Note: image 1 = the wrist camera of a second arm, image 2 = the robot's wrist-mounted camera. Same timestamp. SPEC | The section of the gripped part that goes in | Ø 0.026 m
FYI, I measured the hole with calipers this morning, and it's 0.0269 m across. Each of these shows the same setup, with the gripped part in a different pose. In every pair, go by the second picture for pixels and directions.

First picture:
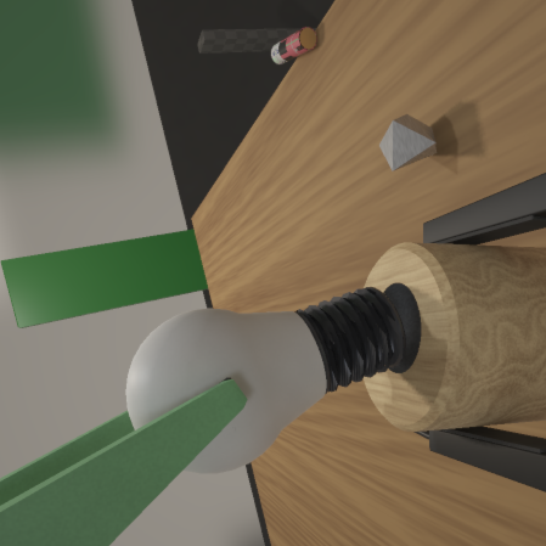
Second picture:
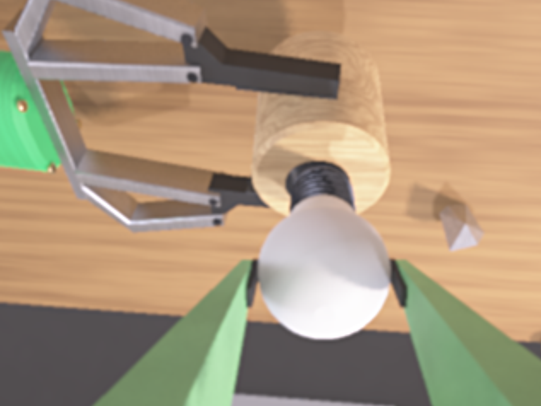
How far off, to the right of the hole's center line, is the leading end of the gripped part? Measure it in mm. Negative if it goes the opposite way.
1.8
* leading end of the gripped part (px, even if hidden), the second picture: (322, 192)
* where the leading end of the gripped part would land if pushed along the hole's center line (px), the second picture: (321, 186)

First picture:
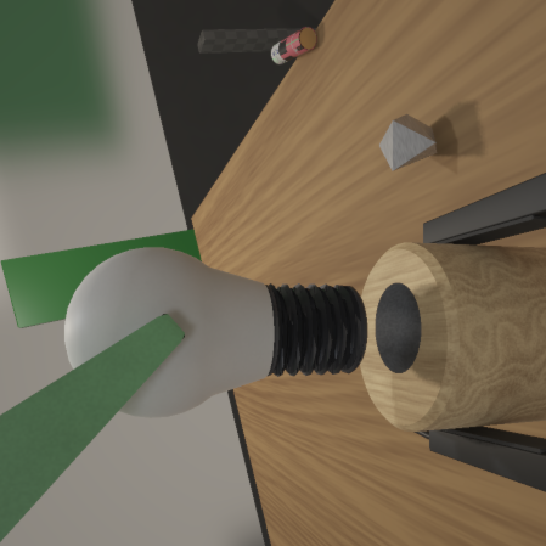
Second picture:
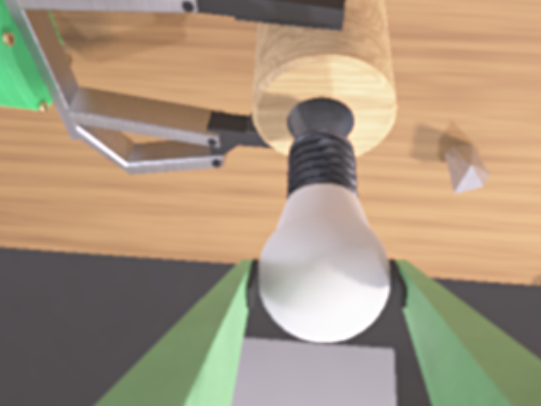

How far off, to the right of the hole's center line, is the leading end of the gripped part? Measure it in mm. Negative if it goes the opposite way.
0.0
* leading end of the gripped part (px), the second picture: (321, 151)
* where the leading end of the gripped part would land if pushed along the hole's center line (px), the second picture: (320, 123)

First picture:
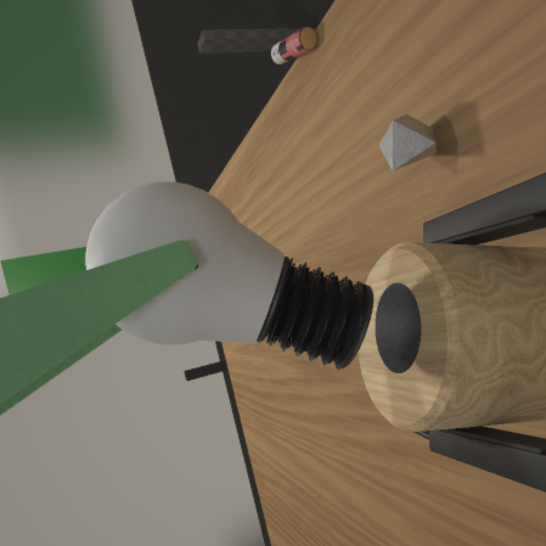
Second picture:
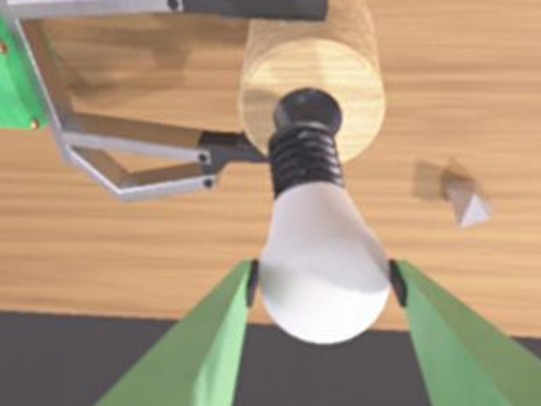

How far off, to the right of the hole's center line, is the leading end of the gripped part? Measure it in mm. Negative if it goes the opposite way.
-2.7
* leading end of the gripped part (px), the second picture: (300, 141)
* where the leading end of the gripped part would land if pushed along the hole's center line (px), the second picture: (301, 119)

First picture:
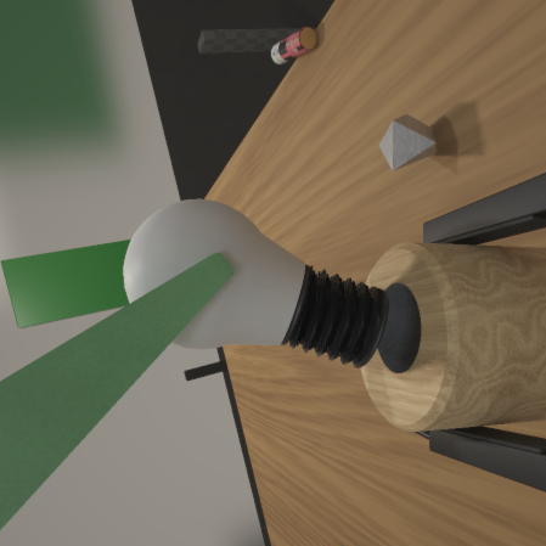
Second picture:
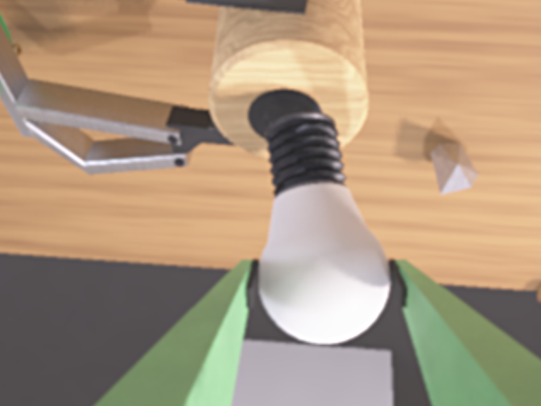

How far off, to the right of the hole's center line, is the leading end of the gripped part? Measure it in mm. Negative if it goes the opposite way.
5.5
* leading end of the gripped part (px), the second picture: (300, 128)
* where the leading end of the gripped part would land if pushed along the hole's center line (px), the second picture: (300, 117)

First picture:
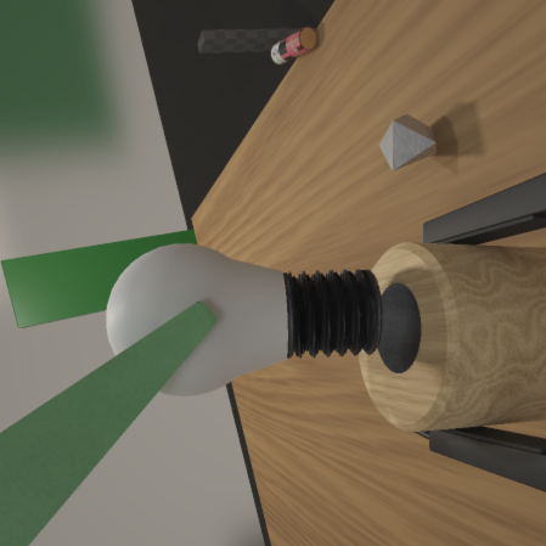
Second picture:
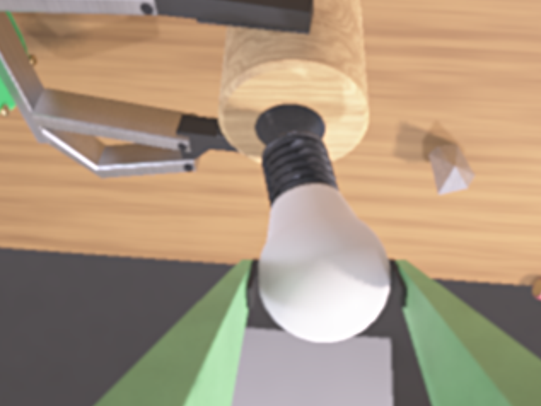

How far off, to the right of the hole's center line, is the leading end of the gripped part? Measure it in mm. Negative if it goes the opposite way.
1.3
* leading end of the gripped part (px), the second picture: (293, 153)
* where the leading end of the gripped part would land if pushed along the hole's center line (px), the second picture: (293, 138)

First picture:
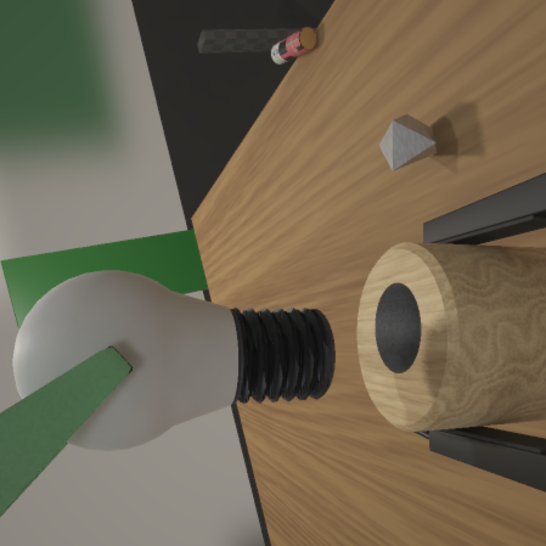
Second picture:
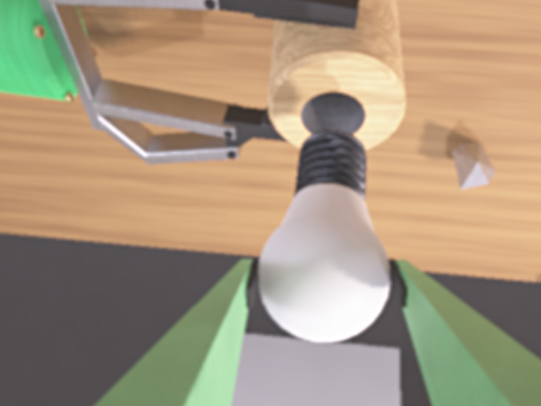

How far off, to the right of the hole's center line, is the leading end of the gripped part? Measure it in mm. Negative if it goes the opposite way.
0.0
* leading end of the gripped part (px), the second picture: (333, 152)
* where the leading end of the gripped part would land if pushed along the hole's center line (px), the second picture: (333, 104)
